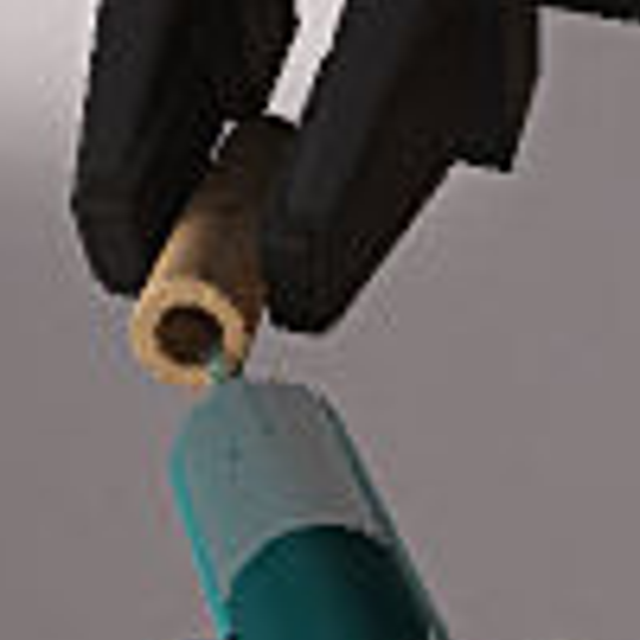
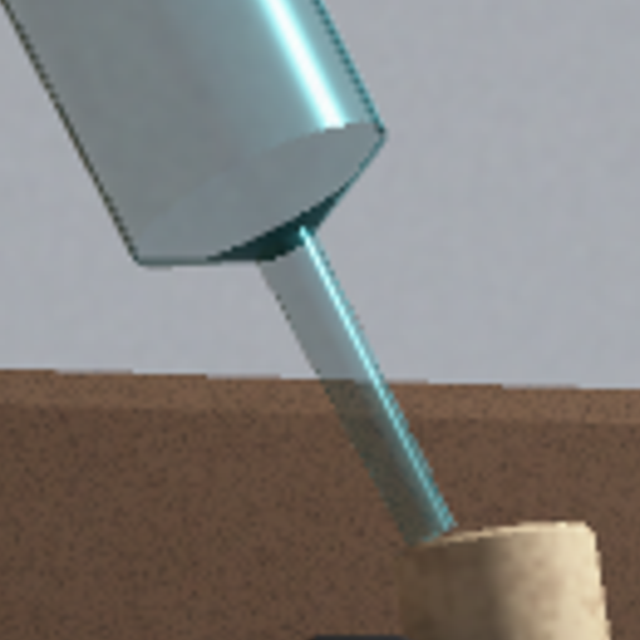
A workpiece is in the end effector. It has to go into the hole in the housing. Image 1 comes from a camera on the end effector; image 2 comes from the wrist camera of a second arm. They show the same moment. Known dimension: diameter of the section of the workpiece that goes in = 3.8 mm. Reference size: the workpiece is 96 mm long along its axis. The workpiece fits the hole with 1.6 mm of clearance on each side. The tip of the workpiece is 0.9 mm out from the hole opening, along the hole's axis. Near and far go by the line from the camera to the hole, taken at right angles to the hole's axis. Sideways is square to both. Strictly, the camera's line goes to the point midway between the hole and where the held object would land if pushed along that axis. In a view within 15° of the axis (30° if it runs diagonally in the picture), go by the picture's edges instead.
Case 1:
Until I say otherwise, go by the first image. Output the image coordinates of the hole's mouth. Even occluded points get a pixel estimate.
(189, 336)
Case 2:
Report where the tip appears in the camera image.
(221, 362)
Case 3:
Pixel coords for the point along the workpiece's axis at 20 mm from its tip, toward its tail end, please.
(258, 456)
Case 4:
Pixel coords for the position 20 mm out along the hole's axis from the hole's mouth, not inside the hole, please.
(148, 432)
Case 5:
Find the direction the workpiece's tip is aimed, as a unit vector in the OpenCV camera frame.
[-0.37, -0.31, 0.88]
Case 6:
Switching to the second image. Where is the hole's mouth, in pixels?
(491, 540)
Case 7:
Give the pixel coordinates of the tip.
(431, 536)
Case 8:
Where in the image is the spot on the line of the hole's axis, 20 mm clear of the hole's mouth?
(440, 186)
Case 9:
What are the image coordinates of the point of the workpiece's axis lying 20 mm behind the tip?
(270, 217)
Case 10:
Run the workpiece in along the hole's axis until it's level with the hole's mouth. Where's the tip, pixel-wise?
(434, 552)
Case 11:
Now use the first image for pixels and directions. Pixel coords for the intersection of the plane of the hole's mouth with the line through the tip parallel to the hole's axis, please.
(223, 358)
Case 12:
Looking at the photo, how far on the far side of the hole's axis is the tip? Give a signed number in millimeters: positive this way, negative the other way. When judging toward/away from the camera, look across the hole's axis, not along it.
0.8
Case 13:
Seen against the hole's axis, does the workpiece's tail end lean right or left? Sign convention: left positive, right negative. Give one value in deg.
-17
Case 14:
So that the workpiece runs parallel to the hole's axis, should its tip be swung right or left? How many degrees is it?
17 deg right
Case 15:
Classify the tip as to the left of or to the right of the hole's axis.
right
